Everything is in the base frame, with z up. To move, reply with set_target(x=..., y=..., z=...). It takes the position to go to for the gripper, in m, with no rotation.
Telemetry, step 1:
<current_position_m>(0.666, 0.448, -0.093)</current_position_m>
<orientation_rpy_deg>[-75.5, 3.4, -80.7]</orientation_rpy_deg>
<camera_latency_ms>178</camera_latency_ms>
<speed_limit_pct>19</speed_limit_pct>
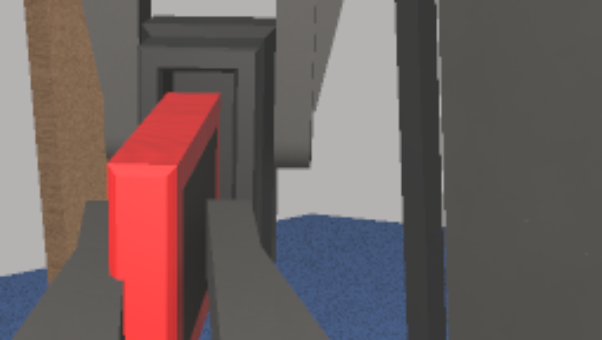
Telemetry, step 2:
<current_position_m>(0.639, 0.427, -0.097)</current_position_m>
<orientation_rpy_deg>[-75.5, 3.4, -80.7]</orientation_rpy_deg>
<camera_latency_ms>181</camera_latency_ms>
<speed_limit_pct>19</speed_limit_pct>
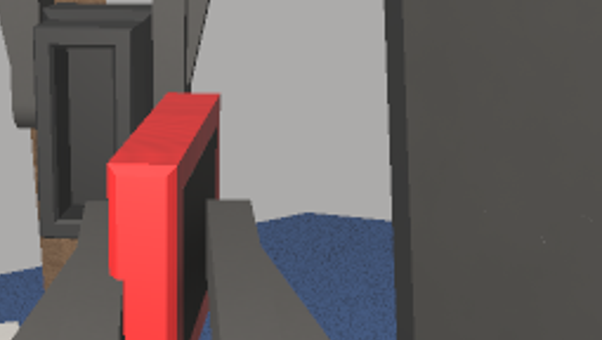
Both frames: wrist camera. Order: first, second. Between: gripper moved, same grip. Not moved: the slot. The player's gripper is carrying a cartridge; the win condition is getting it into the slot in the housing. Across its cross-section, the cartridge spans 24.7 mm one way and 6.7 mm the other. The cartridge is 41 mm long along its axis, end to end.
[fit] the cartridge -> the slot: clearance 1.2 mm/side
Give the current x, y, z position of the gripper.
(0.639, 0.427, -0.097)
